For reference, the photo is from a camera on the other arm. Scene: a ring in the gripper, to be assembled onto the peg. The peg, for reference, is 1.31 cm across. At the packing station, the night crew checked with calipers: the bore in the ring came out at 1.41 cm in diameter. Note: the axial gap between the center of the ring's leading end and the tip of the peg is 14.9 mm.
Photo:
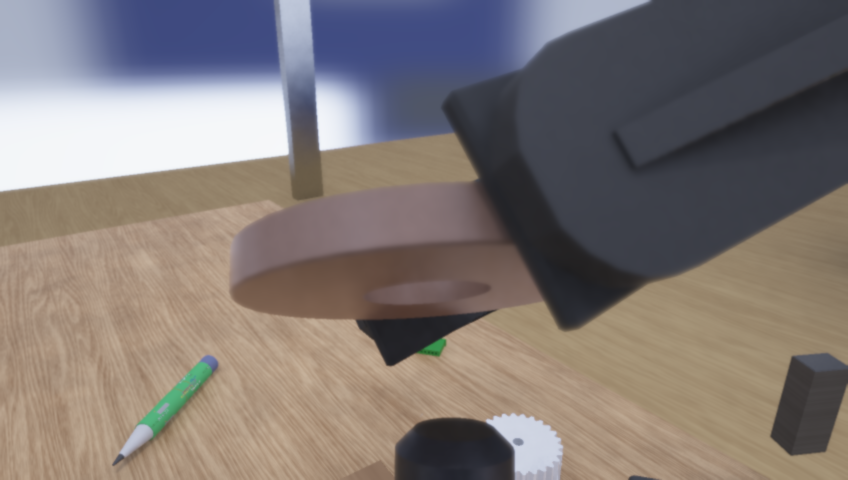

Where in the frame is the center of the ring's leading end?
x=427, y=293
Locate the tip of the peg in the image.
x=454, y=428
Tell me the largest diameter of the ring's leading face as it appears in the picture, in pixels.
394 px
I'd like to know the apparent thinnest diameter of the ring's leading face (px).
70 px
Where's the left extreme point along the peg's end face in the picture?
x=413, y=427
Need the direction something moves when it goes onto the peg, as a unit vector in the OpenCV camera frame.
[-0.01, 1.00, -0.06]
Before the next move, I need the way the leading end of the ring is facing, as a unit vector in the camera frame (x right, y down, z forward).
[0.07, 0.96, -0.27]
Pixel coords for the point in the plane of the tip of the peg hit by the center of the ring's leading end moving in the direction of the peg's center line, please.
x=426, y=431
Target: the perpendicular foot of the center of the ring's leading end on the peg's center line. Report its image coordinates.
x=455, y=293
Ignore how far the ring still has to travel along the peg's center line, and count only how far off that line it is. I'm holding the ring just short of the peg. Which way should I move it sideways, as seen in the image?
Right.
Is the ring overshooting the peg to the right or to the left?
left
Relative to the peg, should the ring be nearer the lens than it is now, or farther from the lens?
Farther
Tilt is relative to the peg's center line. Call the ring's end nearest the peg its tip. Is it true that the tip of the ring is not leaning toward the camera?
No
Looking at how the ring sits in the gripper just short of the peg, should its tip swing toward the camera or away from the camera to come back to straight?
Its tip should swing 11.8° away from the camera.
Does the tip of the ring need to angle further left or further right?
Further left
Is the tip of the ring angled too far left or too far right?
Too far right
